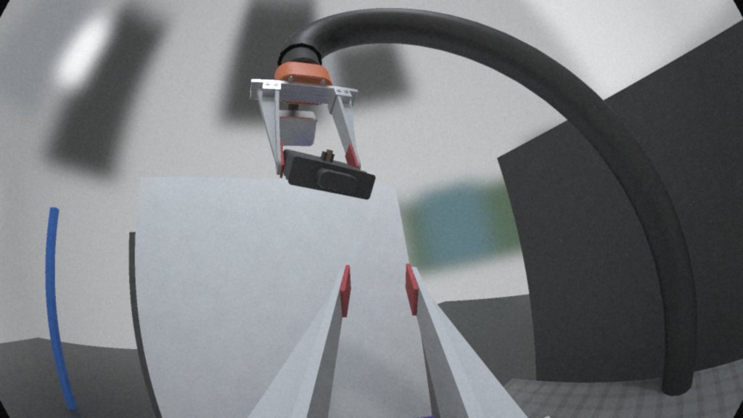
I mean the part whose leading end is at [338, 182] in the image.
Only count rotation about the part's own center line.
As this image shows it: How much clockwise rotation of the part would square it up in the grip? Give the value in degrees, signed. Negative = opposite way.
-11

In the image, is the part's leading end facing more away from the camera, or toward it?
toward

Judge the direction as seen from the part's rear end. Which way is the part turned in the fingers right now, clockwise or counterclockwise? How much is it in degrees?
counterclockwise, 11°
